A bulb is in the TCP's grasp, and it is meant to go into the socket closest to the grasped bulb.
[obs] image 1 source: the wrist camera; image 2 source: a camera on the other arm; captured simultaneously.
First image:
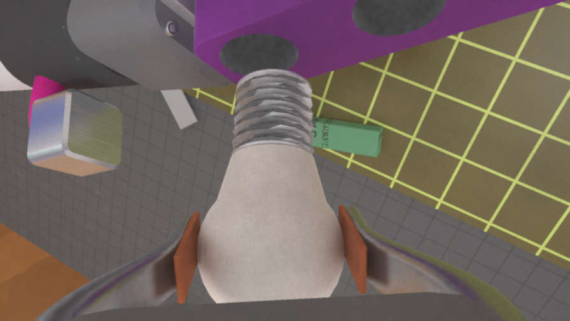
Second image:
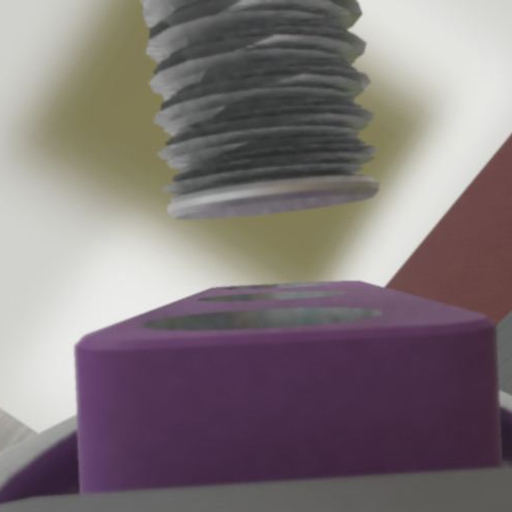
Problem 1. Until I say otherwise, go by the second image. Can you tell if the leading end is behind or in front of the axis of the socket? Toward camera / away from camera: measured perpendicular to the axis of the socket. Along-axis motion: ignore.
behind

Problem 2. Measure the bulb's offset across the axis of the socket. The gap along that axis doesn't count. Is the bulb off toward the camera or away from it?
away

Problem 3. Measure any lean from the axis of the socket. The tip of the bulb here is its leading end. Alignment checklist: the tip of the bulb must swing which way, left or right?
left

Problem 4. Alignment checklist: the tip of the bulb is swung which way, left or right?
right

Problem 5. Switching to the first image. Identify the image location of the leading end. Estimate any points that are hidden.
(274, 88)

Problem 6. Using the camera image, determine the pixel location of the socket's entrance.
(259, 56)

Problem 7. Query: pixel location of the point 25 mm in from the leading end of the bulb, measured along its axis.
(272, 158)

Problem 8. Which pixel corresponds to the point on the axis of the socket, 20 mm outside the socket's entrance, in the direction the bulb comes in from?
(260, 109)

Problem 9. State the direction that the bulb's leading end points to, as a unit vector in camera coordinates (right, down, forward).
[0.01, -0.93, 0.37]

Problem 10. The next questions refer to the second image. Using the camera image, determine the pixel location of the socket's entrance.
(262, 317)

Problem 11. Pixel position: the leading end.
(275, 207)

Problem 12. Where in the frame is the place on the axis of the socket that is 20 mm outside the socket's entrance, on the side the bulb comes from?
(254, 140)

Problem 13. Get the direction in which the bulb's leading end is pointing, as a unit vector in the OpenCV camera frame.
[0.11, 0.99, 0.02]

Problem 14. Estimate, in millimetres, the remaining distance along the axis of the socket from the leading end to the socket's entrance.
12.6 mm

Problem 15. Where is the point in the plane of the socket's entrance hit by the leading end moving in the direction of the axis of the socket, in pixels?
(280, 313)

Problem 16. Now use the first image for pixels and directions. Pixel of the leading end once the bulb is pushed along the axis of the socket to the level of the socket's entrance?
(272, 55)

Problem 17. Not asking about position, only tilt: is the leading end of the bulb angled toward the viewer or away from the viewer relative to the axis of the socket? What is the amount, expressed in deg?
3 degrees away
